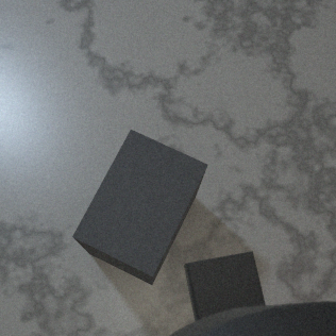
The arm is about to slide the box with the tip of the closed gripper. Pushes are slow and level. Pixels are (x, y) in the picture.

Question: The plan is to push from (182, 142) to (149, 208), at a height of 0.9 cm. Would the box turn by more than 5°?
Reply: No
